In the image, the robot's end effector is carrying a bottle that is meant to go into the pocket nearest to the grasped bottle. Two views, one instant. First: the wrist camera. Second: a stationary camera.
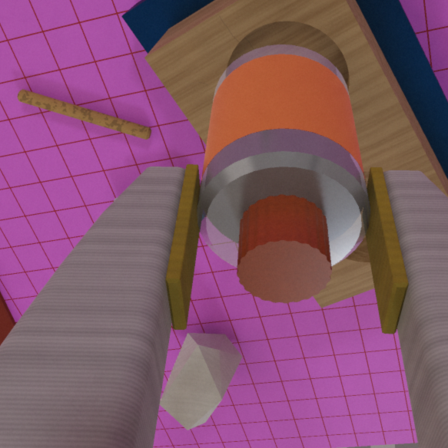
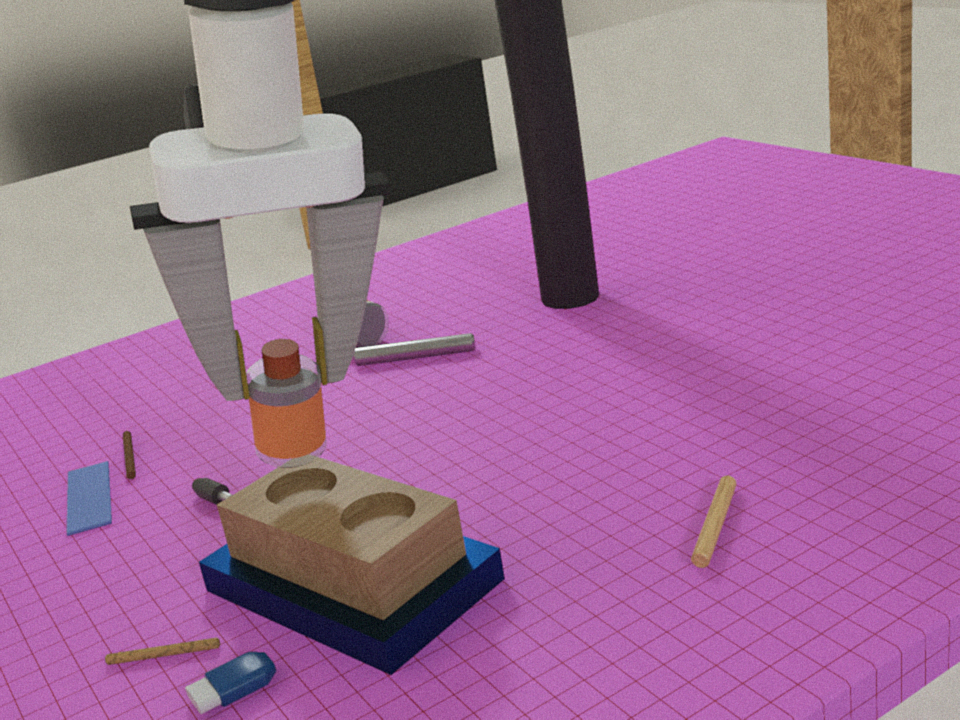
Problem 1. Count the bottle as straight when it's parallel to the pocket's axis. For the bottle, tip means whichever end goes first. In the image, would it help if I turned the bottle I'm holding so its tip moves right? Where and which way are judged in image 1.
Yes

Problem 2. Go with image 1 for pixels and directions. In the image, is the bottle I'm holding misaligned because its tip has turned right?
No

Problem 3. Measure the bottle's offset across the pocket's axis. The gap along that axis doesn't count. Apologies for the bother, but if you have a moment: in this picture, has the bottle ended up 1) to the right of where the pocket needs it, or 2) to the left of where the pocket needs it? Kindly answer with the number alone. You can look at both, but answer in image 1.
2

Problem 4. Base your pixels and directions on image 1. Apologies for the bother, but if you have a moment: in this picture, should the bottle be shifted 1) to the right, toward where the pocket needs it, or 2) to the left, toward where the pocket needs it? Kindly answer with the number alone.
1

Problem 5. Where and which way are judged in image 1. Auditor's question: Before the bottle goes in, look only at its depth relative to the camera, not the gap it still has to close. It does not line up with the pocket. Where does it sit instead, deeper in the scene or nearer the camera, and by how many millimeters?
Nearer the camera, 2.2 mm

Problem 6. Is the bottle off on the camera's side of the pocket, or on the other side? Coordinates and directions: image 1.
the camera's side

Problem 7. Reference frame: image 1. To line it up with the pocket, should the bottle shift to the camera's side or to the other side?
the other side

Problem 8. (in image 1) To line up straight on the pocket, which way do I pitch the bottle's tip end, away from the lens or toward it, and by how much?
Away from the lens, 9°

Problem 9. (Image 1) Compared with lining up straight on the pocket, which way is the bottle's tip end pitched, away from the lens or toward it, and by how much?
Toward the lens, 9°
